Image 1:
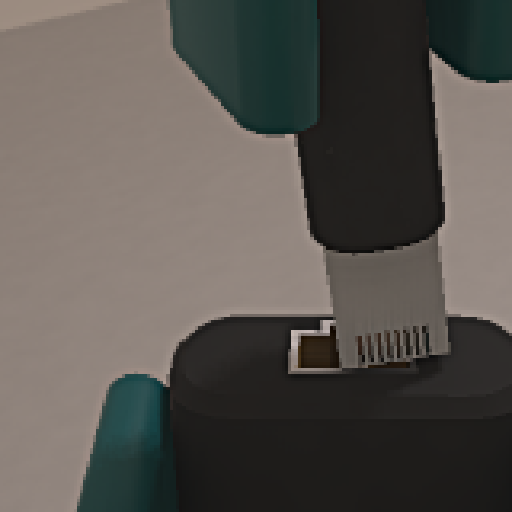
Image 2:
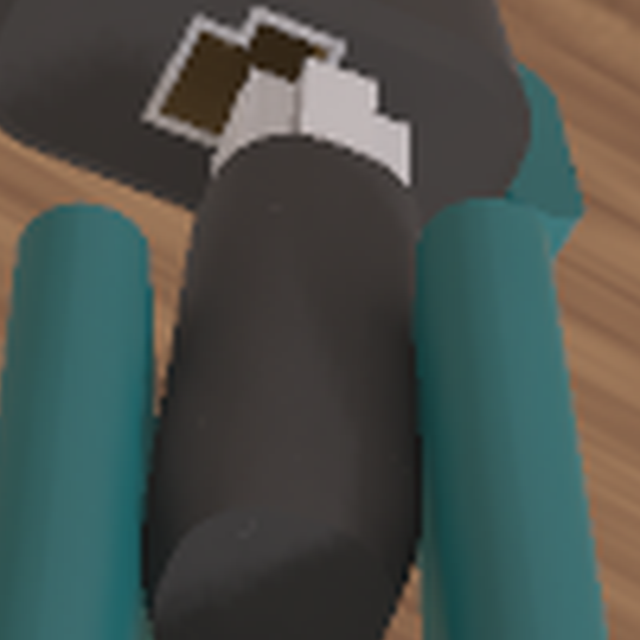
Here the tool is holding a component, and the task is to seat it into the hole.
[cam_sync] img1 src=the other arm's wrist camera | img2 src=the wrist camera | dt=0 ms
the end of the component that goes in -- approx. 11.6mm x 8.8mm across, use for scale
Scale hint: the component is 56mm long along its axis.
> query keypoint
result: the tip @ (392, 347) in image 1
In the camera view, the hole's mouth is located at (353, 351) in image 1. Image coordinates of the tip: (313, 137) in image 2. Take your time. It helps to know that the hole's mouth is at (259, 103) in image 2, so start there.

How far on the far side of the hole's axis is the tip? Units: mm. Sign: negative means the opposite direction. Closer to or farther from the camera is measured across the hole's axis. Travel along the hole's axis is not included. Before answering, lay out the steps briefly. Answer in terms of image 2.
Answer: Image 2: tip at (313, 137), hole at (259, 103)
Image 1: tip at (392, 347), hole at (353, 351)
Let g be the gap along the axis, d the offset away from image 2's camera, and s the offset to the right in image 2
s ≈ 3.3 mm
In image 2 it looks 2.7 mm out along the axis: 0.46 g + 0.89 d - 0.02 s = 2.7
In image 1 it looks 0.5 mm out along the axis: 0.85 g - 0.44 d + 0.29 s = 0.5
Solving: g = 0.8 mm, d = 2.7 mm
Final answer: 2.7

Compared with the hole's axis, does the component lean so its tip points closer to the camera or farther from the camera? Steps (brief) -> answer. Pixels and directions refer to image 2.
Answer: Tip at (313, 137)
50 mm back along its center line: (278, 540)
If it were straight, that would be at (383, 588)
The difference has a component of 58.2 px closer to the camera
At about 15.75 px/mm, that's 58.2 / 15.75 = 3.7 mm
Its tail end leans asin(3.7 / 50) = 4° that way, so its tip points farther from the camera
Final answer: Farther

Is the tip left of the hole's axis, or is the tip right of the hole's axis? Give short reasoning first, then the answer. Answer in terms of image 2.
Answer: Tip at (313, 137), hole at (259, 103)
Gap along the axis ≈ 0.8 mm
Pushed straight in, it lands at (312, 131)
Its miss has a component of 48.4 px right
Scale that way ≈ 14.65 px/mm
Offset = 48.4 / 14.65 = 3.3 mm
Final answer: Right

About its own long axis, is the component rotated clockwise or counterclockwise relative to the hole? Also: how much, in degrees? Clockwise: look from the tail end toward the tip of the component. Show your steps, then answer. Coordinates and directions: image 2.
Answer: Across its tip, its midline runs from (233, 107) to (392, 166)
Matched to the hole, that would run from (236, 101) to (388, 172)
So it's rolled about 5° counterclockwise
Final answer: 5 deg counterclockwise

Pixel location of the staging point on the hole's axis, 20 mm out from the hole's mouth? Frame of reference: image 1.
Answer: (353, 182)

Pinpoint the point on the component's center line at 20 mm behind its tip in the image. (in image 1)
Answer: (371, 177)

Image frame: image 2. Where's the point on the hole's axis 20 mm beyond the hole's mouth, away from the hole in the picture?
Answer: (277, 251)

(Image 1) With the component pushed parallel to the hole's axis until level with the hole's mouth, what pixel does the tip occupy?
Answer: (392, 353)

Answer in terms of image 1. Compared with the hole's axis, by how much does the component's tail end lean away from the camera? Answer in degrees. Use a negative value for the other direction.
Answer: 0
